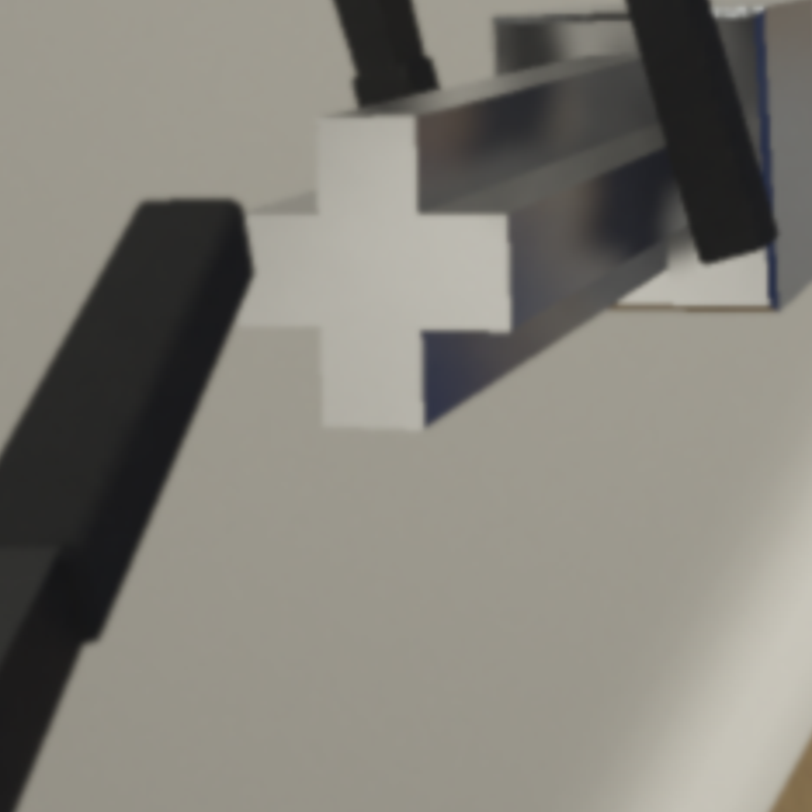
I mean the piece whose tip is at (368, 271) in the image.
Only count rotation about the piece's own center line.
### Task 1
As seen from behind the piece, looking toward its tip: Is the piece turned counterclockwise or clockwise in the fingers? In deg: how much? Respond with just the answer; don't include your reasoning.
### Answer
counterclockwise, 15 degrees

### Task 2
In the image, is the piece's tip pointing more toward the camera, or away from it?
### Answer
toward

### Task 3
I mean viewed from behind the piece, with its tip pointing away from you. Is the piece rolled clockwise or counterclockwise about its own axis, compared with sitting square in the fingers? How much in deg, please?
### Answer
counterclockwise, 15 degrees
